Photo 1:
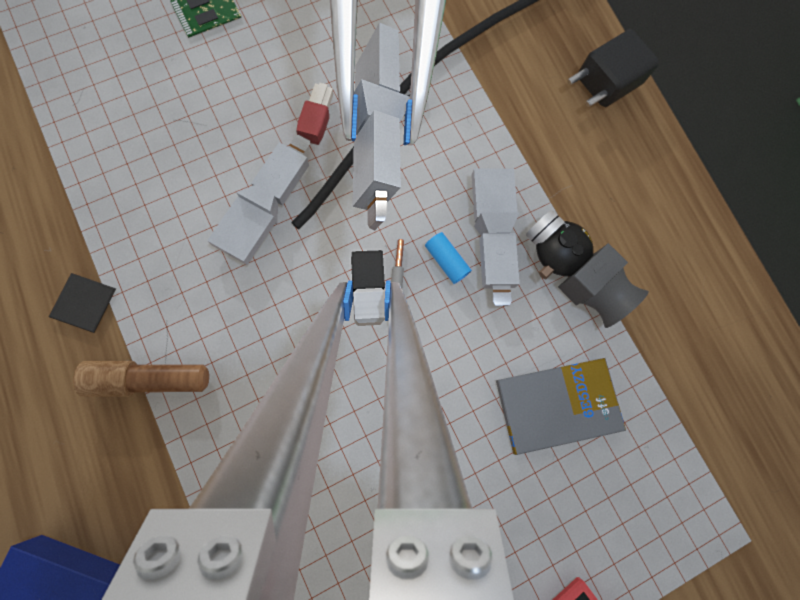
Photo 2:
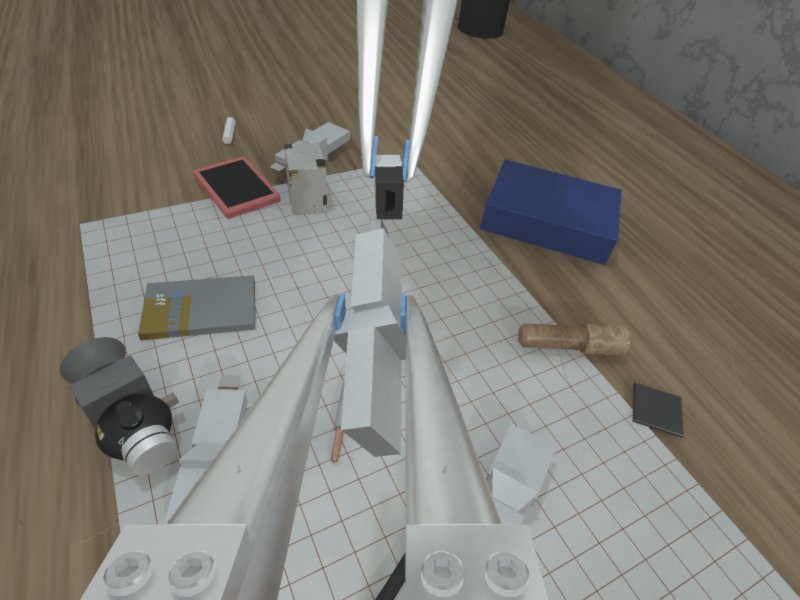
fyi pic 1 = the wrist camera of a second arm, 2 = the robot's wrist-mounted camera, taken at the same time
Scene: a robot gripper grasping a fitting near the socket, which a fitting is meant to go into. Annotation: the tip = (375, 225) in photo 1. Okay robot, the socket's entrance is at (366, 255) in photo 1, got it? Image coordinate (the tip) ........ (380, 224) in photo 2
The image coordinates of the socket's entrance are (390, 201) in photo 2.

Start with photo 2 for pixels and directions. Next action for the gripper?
Swing the fitting's tail end 6 deg to the right and 14 deg toward the viewer, pivoting on its tip. Twist it 22 deg clockwise, as seen from its tail end. Shift the fitting 4.7 mm to the right and 2.9 mm toward the viewer. Then slide it straight in.

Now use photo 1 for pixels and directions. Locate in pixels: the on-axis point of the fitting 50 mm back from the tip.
(376, 114)

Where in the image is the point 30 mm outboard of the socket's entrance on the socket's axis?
(361, 173)

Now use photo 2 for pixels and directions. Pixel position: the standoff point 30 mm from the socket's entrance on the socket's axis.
(395, 245)

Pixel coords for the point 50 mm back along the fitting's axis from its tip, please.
(376, 338)

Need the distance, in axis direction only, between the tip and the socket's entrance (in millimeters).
11.8 mm

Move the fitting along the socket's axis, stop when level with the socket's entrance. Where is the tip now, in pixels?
(379, 208)

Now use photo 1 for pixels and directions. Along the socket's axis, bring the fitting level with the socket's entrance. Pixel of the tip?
(377, 257)
